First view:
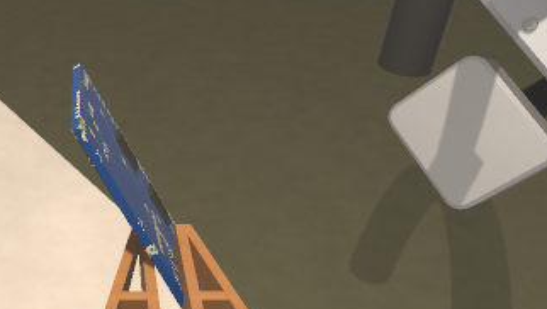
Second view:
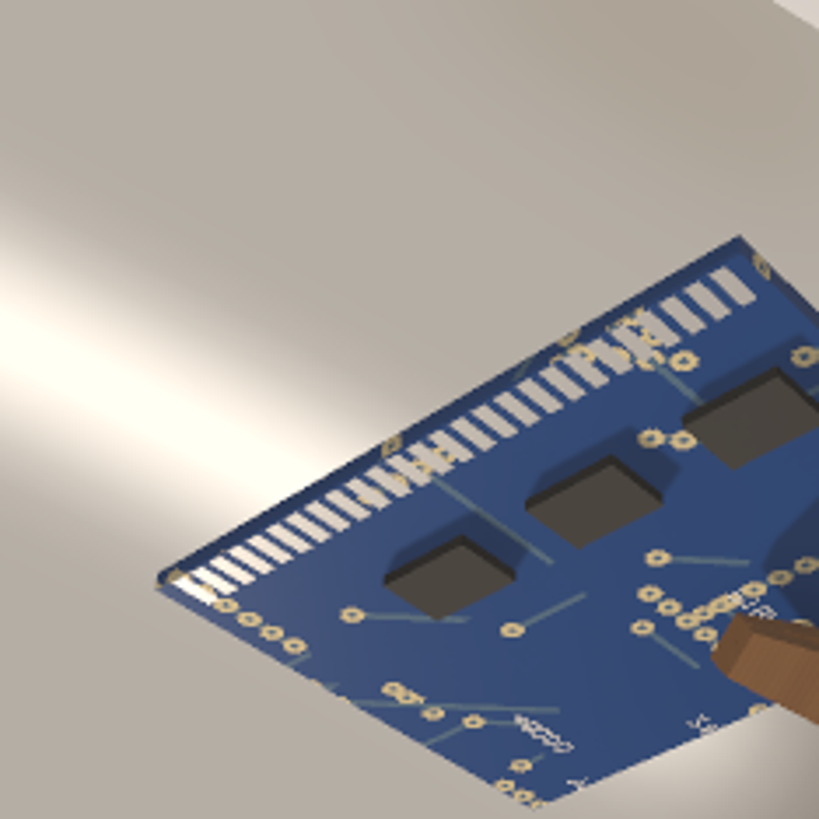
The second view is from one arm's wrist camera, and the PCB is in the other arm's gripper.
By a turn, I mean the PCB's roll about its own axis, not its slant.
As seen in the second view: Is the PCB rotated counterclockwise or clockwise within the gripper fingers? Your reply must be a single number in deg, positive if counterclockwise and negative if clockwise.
-30.0
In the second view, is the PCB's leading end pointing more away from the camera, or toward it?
toward
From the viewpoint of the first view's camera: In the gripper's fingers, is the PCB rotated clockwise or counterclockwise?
counterclockwise
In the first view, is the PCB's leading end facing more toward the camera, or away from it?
away
